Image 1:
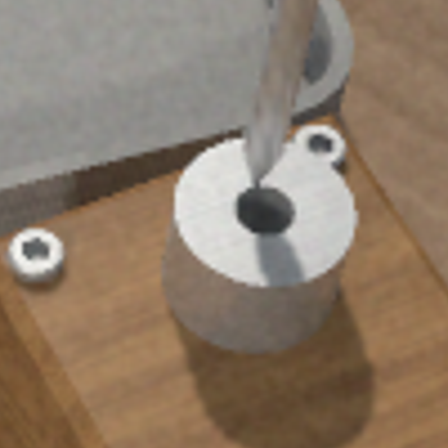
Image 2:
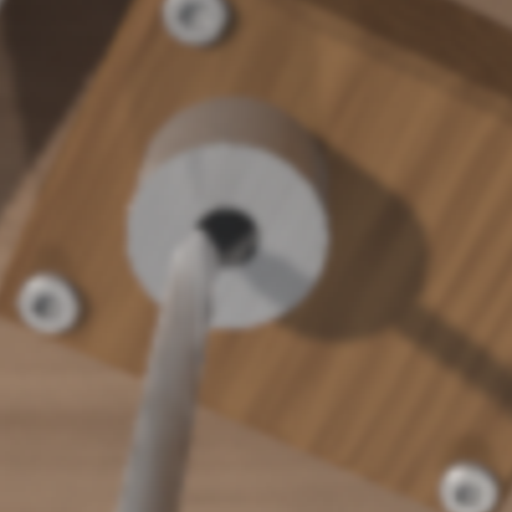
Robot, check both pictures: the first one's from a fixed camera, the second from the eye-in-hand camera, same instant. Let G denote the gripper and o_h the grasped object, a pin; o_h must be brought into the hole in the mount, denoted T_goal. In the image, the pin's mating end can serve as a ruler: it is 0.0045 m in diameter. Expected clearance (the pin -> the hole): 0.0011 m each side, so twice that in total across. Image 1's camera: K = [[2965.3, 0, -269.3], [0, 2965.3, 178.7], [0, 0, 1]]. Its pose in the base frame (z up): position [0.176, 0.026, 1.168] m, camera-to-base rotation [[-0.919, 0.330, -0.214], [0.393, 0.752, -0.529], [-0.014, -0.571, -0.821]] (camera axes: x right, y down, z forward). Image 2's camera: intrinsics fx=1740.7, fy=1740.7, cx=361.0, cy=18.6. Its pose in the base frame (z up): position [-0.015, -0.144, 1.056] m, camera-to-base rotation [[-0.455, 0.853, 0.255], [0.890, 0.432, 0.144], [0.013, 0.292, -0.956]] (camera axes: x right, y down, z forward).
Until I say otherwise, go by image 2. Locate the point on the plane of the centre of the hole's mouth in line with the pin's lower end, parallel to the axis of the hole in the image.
(202, 226)
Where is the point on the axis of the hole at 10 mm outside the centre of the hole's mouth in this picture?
(220, 281)
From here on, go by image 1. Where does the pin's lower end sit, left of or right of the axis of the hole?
left
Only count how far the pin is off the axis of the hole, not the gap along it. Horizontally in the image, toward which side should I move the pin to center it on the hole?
The right.
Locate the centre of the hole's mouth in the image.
(264, 210)
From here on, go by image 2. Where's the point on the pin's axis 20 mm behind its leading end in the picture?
(183, 326)
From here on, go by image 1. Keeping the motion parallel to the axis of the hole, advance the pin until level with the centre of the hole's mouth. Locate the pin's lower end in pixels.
(253, 192)
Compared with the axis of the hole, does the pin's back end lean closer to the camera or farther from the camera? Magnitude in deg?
0°
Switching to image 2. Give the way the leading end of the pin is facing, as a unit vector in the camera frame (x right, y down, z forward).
[-0.01, -0.29, 0.96]
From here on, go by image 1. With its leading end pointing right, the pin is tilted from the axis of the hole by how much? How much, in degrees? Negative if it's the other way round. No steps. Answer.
0
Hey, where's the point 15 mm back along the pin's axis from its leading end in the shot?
(273, 103)
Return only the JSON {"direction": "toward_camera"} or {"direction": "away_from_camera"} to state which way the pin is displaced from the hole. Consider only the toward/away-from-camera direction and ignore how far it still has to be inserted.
{"direction": "away_from_camera"}
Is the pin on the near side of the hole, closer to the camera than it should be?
No
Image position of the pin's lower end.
(254, 184)
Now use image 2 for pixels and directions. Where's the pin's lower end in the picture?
(201, 232)
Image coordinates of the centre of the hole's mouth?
(226, 237)
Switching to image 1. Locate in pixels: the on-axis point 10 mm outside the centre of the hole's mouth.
(277, 158)
